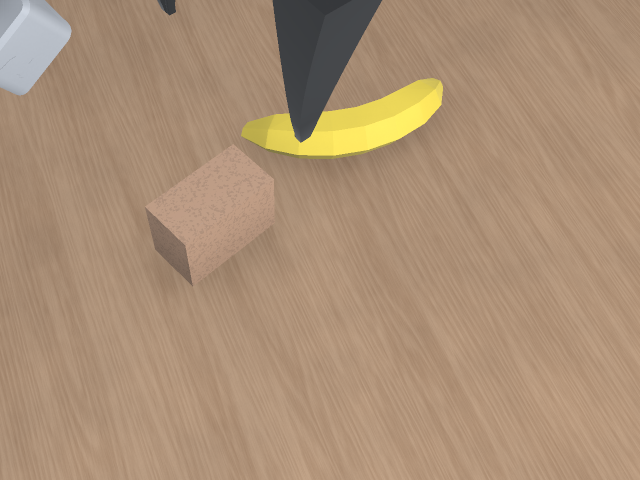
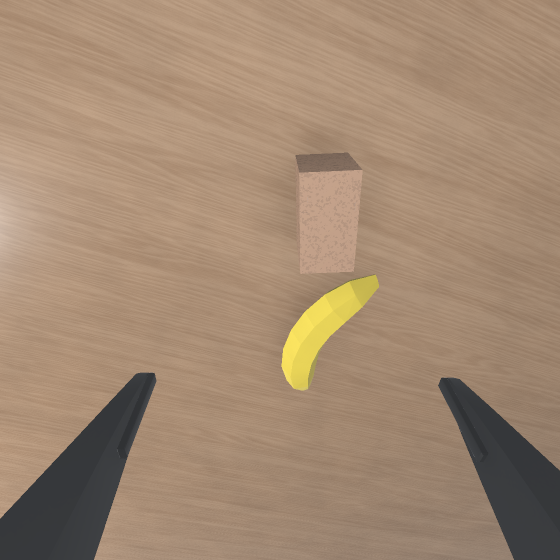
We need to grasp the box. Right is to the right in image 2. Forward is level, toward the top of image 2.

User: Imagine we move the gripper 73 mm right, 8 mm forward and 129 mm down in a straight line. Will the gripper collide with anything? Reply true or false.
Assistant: true
